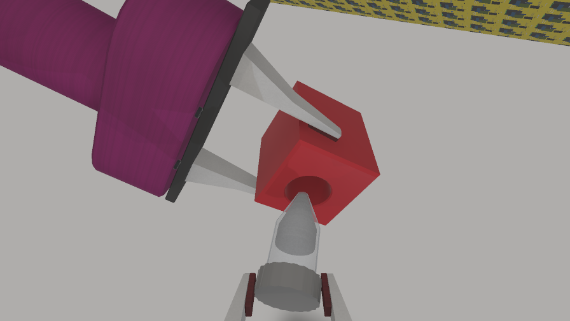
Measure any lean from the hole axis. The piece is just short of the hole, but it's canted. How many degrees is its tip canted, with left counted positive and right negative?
-9°
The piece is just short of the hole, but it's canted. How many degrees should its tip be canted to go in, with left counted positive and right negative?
+9°
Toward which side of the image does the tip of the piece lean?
Right
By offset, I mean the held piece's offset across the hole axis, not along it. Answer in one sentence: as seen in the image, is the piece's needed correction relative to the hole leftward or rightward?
Its needed correction is rightward.
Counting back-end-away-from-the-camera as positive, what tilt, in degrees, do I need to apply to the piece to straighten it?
-3 degrees
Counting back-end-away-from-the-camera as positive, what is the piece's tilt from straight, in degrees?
3 degrees
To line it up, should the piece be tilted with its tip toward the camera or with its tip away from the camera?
Tilt it 3° with its tip away from the camera.
